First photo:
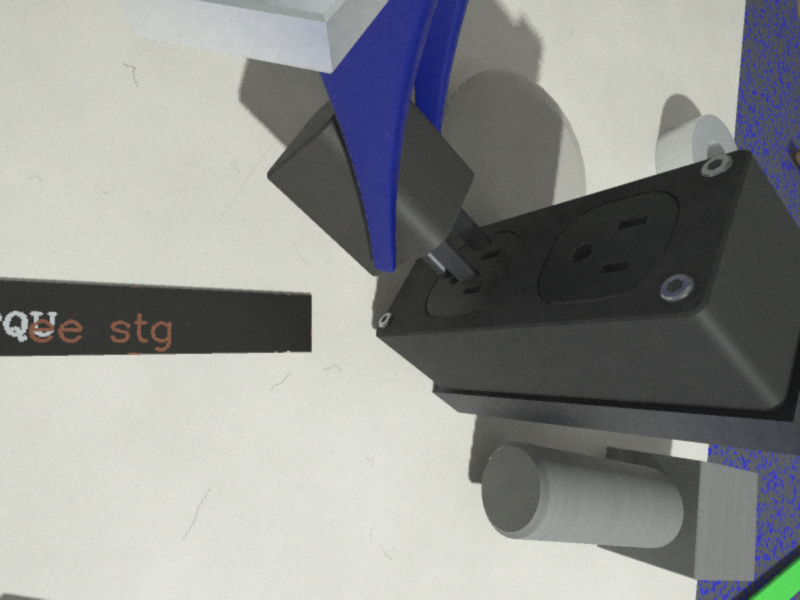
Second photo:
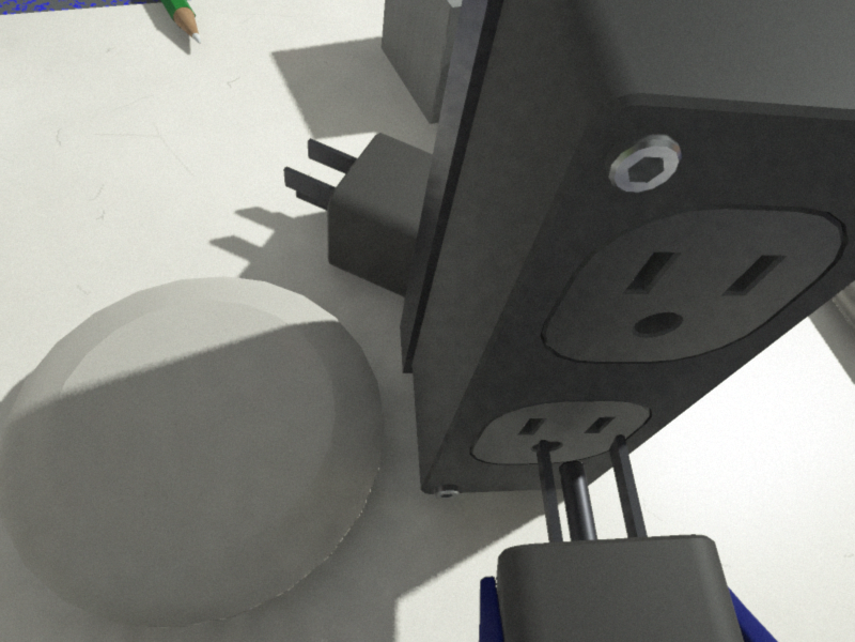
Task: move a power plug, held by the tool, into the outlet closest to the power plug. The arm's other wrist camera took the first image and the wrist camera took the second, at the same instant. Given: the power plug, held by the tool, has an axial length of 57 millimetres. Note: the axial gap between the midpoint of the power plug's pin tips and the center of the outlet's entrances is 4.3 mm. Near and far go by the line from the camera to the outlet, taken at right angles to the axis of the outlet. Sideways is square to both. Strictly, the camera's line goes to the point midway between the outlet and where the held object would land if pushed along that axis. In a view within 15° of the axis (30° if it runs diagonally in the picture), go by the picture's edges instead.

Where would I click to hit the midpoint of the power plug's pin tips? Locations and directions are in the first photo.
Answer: (464, 267)

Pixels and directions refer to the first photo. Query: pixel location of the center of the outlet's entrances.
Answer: (469, 273)

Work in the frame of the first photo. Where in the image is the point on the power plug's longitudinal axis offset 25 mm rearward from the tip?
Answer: (405, 207)

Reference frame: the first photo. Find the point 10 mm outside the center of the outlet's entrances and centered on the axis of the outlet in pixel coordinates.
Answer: (446, 252)

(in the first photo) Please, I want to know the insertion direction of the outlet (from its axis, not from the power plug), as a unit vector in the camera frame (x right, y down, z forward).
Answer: [0.70, 0.59, 0.40]

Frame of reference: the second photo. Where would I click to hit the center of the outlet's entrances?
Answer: (556, 436)

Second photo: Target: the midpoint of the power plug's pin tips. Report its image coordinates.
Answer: (575, 453)

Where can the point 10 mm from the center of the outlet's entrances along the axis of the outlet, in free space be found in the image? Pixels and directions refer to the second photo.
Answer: (567, 490)

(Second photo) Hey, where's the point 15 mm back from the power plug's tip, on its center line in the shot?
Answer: (590, 540)

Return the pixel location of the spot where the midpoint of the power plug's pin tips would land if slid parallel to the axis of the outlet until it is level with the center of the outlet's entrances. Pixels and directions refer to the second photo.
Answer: (570, 430)

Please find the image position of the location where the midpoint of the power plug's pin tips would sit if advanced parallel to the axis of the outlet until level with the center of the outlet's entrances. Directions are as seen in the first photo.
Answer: (473, 277)

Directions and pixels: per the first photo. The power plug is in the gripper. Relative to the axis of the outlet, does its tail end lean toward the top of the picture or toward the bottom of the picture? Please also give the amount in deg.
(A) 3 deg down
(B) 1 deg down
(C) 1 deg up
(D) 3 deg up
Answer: D

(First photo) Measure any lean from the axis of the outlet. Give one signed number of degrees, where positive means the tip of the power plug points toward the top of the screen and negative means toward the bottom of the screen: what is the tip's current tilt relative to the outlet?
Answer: -3

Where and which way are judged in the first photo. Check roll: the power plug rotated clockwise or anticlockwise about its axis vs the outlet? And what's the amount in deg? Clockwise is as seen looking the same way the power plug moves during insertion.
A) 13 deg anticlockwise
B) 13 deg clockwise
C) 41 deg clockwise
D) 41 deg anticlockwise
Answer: A

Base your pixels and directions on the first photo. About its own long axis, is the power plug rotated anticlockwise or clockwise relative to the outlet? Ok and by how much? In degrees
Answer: 13 deg anticlockwise

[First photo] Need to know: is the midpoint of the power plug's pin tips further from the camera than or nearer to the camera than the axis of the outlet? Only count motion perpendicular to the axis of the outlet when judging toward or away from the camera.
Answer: nearer

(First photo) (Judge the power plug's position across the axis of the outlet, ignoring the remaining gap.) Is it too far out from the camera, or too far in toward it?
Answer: Too far in toward the camera, 3.3 mm.

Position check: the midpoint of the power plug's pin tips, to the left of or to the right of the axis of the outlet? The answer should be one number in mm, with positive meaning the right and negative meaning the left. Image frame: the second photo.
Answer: 2.7

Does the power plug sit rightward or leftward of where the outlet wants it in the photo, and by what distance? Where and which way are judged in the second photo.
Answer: Rightward, 2.7 mm
